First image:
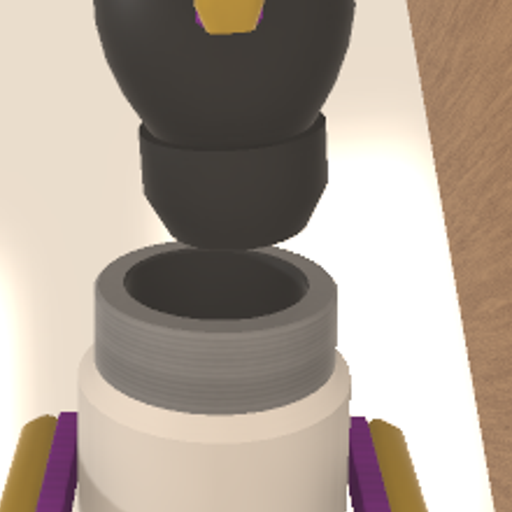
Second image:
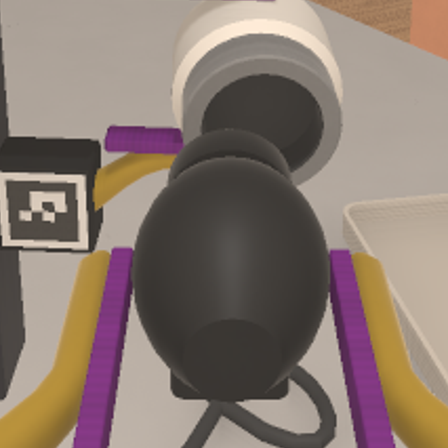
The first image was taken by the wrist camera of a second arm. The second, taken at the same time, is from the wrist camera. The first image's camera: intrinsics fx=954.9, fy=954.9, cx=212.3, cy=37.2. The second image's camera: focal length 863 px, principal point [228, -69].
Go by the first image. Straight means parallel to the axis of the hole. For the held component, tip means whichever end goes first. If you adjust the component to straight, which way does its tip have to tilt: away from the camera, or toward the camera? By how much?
Toward the camera, 3 degrees

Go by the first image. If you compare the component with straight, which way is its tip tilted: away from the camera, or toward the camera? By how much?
Away from the camera, 3 degrees

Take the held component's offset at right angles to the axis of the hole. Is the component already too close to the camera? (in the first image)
Yes

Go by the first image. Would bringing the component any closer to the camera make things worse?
Yes

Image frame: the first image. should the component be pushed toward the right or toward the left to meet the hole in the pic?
toward the left

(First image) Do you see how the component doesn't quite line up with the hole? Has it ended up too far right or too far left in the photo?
It's ended up too far right.

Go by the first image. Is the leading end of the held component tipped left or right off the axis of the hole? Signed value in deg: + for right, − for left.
5

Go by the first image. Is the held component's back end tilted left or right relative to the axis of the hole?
left
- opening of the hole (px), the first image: [216, 280]
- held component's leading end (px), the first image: [237, 221]
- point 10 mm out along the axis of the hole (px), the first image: [218, 178]
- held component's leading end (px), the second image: [229, 170]
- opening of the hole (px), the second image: [262, 128]
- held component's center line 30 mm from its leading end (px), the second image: [231, 323]
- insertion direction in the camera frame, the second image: [-0.05, -0.33, 0.94]
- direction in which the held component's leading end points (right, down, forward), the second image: [-0.01, -0.26, 0.97]
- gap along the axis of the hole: 7.6 mm
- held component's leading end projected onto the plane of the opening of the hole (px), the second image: [226, 139]
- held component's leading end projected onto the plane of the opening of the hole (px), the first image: [235, 302]

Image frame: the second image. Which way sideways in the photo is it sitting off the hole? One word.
left

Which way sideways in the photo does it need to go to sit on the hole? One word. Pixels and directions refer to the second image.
right
